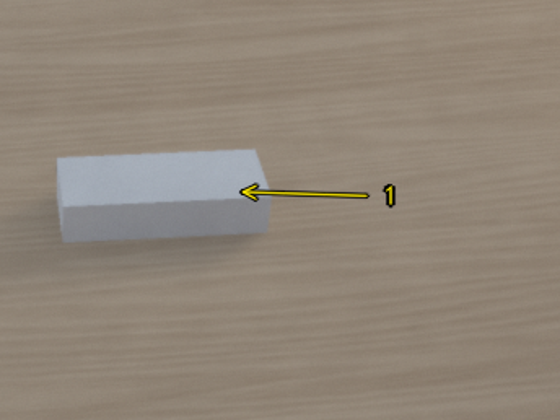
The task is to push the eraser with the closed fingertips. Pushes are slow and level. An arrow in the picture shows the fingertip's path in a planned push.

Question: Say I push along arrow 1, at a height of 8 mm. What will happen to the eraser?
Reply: It slides along with almost no turn.
